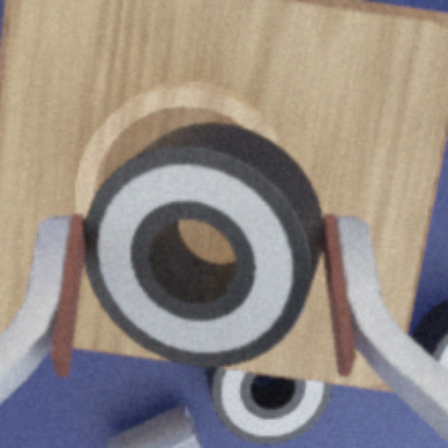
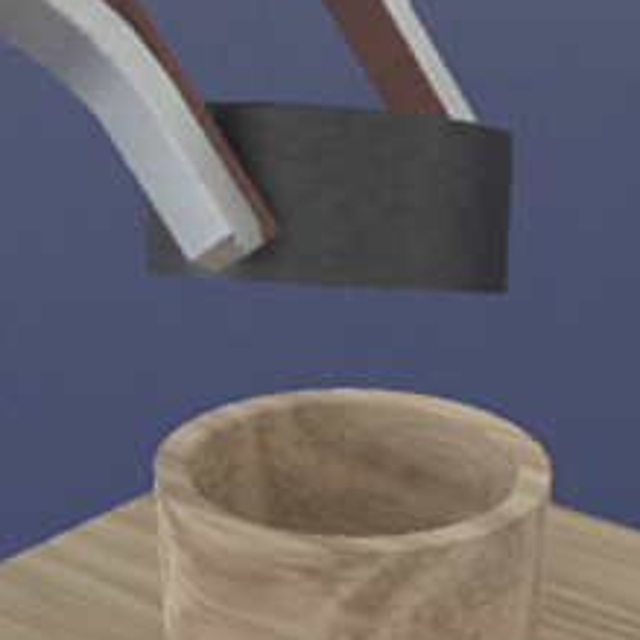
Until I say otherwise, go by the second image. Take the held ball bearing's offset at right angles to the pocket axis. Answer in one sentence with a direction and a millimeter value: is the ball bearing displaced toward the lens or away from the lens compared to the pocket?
It is displaced 6.0 mm toward the lens.
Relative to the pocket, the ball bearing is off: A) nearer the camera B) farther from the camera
A
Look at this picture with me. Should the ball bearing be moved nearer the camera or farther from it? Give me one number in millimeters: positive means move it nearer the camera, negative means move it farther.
-6.0 mm
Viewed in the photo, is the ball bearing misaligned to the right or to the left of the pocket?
Left
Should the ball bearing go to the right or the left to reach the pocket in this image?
The right
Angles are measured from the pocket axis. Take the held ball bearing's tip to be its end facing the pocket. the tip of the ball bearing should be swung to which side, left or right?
right
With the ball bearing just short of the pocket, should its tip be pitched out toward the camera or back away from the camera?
Back away from the camera
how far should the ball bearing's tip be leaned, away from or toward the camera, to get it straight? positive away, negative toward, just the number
+17°
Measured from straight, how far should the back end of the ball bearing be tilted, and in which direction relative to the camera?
17°, toward the camera
